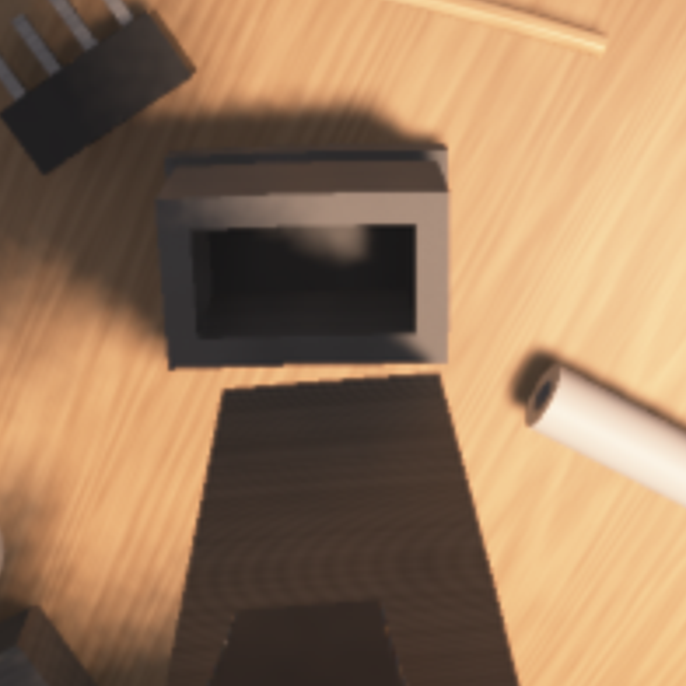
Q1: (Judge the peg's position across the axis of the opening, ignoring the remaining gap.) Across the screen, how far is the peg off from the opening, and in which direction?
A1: 6.1 mm to the right
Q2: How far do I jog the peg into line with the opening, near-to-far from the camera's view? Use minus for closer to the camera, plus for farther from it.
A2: -24.8 mm
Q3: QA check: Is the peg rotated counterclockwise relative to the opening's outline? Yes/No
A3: Yes
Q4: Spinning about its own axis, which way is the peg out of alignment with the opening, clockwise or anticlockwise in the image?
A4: It's out anticlockwise.
